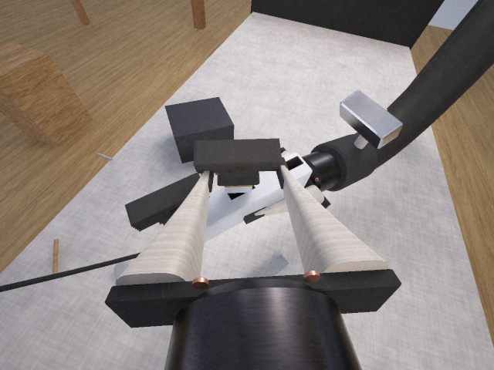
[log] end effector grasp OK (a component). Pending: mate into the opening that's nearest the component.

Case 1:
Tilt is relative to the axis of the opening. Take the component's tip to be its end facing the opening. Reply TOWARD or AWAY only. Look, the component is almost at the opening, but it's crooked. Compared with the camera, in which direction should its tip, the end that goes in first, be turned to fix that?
TOWARD

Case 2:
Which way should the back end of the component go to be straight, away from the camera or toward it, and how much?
Away from the camera, 8 degrees.

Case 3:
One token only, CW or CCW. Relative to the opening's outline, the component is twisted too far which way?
CW

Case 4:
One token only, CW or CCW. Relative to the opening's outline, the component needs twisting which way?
CCW

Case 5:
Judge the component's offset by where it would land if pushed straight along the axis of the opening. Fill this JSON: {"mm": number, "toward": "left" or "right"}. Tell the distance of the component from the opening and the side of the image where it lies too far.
{"mm": 2.2, "toward": "left"}
